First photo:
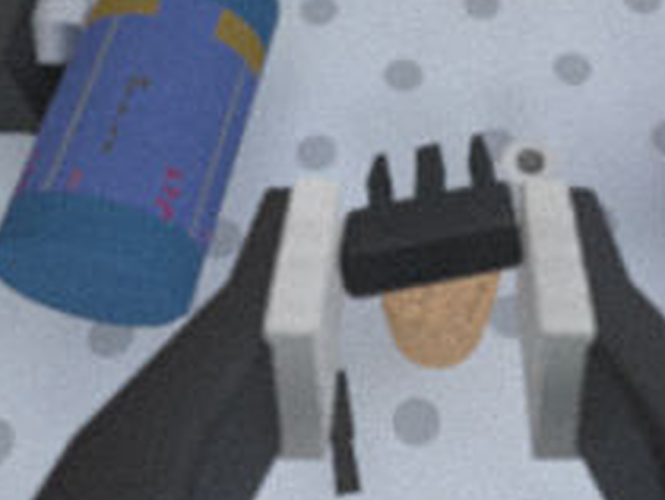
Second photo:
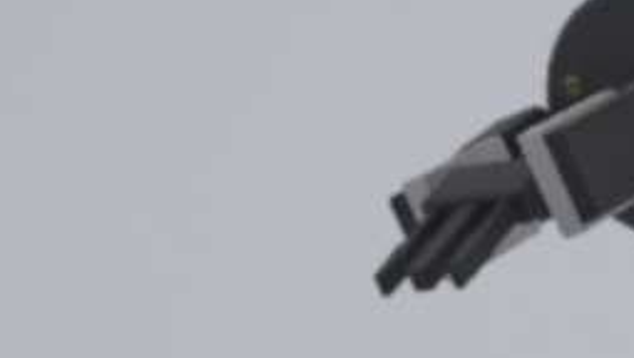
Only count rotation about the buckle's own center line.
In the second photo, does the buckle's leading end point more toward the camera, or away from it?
Toward

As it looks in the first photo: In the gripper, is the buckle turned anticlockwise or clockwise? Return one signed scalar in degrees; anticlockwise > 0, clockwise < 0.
12

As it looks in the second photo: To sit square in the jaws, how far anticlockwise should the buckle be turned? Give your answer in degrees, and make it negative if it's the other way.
12

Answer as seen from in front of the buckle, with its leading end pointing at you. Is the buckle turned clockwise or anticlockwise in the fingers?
Clockwise

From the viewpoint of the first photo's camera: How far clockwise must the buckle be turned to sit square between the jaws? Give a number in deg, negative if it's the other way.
12
